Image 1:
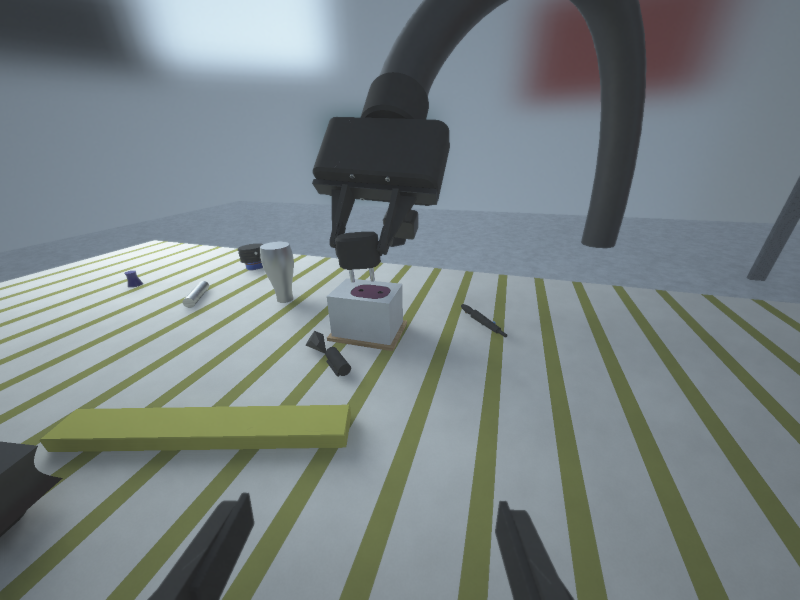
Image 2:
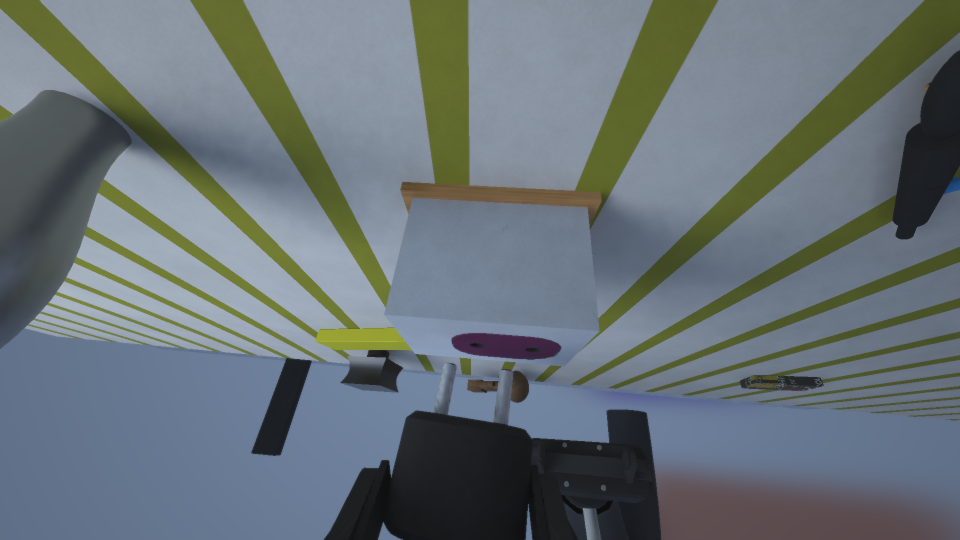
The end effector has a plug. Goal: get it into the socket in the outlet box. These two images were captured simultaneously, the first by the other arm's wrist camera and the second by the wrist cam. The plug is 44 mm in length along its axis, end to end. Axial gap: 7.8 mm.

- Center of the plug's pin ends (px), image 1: [362, 281]
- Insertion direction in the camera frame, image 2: [0.09, -0.87, 0.48]
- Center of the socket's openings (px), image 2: [505, 347]
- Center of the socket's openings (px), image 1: [370, 291]
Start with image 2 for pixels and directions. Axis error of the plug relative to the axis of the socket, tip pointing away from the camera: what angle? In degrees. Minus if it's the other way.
-0.2
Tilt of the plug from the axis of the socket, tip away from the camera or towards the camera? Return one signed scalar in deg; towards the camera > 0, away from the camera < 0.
0.2
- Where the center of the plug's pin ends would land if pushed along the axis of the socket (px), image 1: [363, 289]
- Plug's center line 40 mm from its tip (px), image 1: [356, 239]
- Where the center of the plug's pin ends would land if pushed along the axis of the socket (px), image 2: [480, 343]
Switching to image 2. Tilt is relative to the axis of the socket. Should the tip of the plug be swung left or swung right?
It should be swung left.
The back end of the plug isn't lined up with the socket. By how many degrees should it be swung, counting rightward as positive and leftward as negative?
+4.2°
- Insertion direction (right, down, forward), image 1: [0.02, 0.89, 0.45]
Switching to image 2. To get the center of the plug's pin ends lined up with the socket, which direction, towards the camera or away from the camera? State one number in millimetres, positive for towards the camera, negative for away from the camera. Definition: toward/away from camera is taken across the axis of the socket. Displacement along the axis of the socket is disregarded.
-3.3
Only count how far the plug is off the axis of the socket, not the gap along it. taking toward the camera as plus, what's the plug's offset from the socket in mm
+3.3 mm
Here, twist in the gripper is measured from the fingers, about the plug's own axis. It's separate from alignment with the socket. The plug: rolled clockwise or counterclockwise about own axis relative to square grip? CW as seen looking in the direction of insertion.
Counterclockwise
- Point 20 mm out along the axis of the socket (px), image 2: [502, 411]
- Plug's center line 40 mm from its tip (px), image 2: [453, 519]
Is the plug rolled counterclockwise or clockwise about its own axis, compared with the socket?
Counterclockwise
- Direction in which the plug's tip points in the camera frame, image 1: [0.09, 0.89, 0.44]
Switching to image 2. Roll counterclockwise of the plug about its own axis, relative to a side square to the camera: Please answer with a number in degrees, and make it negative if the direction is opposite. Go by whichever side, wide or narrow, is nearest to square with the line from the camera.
16.0
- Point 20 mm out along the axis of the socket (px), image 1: [369, 271]
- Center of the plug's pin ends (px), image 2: [477, 366]
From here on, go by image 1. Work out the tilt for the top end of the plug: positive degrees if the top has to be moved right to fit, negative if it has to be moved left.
+4.0°
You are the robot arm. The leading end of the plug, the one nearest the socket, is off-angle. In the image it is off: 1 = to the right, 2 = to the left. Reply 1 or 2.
1
